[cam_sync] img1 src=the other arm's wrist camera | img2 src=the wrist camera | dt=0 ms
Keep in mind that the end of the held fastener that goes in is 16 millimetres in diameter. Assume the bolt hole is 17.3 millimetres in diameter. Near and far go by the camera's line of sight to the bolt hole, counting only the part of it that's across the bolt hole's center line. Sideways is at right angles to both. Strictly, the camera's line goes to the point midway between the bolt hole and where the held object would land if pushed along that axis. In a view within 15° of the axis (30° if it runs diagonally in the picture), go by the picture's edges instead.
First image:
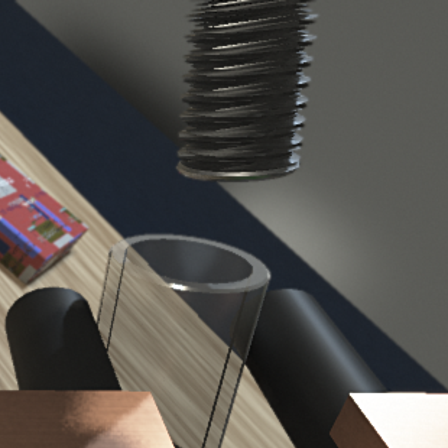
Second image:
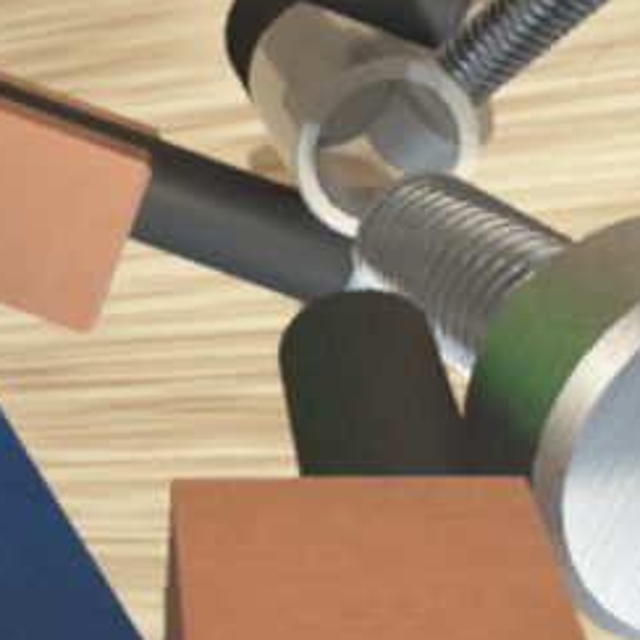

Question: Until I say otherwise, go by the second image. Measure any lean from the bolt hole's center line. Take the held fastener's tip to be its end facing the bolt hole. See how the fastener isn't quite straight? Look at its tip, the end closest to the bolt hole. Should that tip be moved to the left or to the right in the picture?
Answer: Right

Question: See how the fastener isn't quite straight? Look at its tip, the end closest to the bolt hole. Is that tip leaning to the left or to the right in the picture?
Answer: Left

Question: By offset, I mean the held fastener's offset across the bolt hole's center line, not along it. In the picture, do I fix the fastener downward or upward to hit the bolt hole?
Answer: Fix it upward in the picture.

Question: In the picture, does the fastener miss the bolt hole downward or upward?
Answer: It misses downward in the picture.

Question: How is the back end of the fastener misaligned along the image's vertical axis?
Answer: Tilted up

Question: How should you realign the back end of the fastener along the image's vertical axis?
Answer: Tilt it down
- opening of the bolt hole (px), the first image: x=187, y=259
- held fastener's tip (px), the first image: x=236, y=169
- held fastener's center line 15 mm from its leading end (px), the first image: x=246, y=55
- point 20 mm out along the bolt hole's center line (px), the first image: x=220, y=116
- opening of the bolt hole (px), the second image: x=387, y=152
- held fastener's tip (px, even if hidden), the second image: x=419, y=239
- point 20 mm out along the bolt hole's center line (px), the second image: x=431, y=211
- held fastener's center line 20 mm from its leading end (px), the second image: x=494, y=292
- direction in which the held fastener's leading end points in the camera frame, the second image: [-0.15, -0.37, 0.92]
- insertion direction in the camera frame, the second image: [-0.05, -0.47, 0.88]
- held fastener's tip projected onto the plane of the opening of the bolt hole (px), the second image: x=393, y=202
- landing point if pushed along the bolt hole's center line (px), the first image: x=215, y=252
